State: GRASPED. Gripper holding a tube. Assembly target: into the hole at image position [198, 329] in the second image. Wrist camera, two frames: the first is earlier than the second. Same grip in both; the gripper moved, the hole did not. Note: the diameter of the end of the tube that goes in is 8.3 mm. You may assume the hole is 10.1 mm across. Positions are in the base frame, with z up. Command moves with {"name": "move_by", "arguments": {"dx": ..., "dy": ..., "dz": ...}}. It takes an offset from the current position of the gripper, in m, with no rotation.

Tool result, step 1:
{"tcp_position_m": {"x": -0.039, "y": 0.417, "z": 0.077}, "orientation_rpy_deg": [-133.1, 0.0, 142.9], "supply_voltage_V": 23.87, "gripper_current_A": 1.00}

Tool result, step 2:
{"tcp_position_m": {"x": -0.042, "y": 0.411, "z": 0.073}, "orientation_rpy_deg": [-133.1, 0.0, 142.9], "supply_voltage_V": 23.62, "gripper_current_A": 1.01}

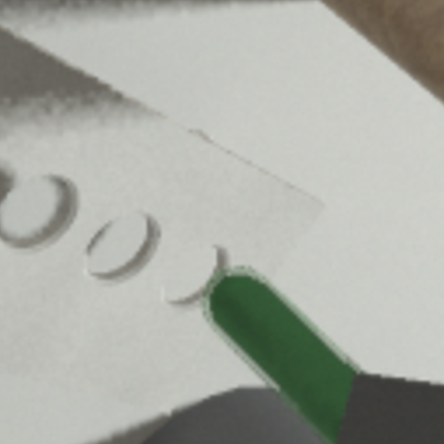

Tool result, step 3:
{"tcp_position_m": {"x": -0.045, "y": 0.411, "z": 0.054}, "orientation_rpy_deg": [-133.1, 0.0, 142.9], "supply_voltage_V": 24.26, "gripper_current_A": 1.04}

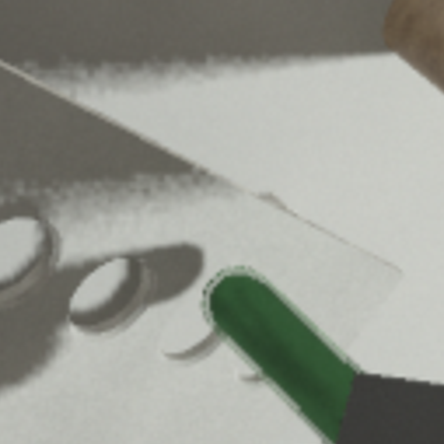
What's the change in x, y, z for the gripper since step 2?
{"x": -0.003, "y": 0.000, "z": -0.019}

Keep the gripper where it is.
{"name": "move_by", "arguments": {"dx": 0.000, "dy": 0.000, "dz": 0.000}}

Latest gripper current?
1.04 A
